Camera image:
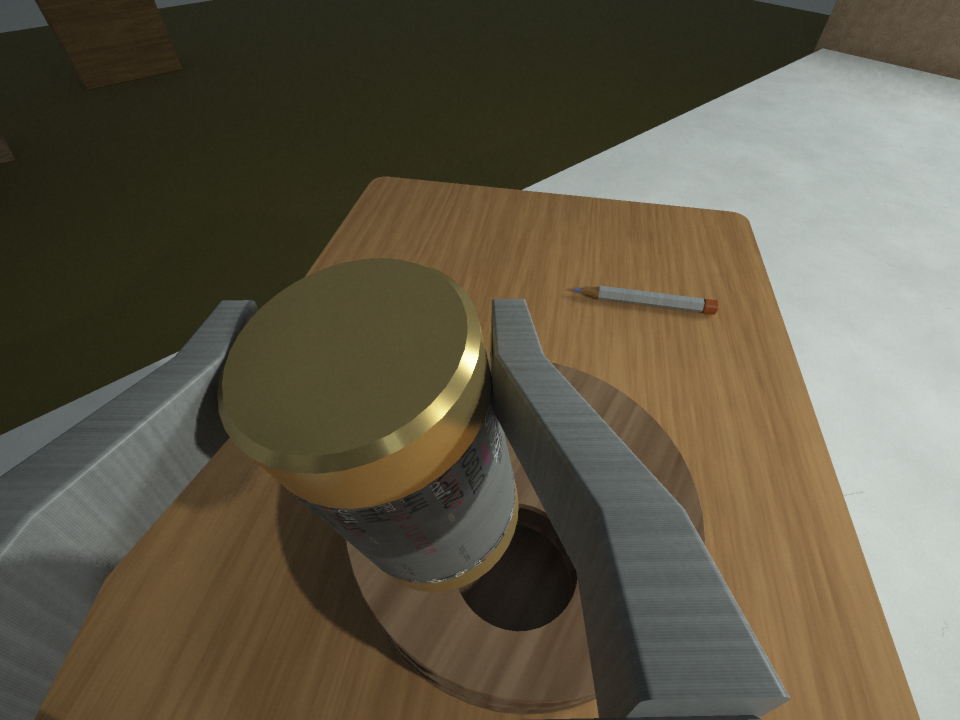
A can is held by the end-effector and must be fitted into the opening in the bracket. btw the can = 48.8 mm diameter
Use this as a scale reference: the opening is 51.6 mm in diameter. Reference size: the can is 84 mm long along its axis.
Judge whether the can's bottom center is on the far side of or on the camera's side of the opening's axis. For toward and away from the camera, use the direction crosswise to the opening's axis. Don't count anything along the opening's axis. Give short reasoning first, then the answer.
Bottom at (441, 509), opening at (515, 561)
Gap along the axis ≈ 59.0 mm
Pushed straight in, it lands at (449, 572)
Its miss has a component of 13.9 px towards the camera
Scale that way ≈ 2.51 px/mm
Offset = 13.9 / 2.51 = 5.5 mm
So: camera's side
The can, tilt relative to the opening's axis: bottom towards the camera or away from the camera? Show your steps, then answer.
Bottom at (441, 509)
50 mm back along its center line: (397, 432)
If it were straight, that would be at (431, 418)
The difference has a component of 13.9 px towards the camera
At about 3.57 px/mm, that's 13.9 / 3.57 = 3.9 mm
Its back end leans asin(3.9 / 50) = 4° that way, so its bottom points away from the camera
So: away
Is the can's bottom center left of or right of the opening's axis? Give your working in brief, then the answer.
Bottom at (441, 509), opening at (515, 561)
Gap along the axis ≈ 59.0 mm
Pushed straight in, it lands at (449, 572)
Its miss has a component of 65.8 px left
Scale that way ≈ 2.43 px/mm
Offset = 65.8 / 2.43 = 27.1 mm
So: left
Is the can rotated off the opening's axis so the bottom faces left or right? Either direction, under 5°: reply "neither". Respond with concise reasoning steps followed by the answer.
Bottom at (441, 509)
50 mm back along its center line: (397, 432)
If it were straight, that would be at (431, 418)
The difference has a component of 31.9 px left
At about 4.22 px/mm, that's 31.9 / 4.22 = 7.6 mm
Its back end leans asin(7.6 / 50) = 9° that way, so its bottom points right
So: right
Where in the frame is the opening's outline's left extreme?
(453, 558)
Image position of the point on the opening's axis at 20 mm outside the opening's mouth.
(518, 543)
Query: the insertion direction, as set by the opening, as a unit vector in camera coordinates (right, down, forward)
[-0.01, 0.67, 0.74]
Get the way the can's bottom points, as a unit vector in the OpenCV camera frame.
[0.15, 0.61, 0.78]
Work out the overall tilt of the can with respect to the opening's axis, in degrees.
10
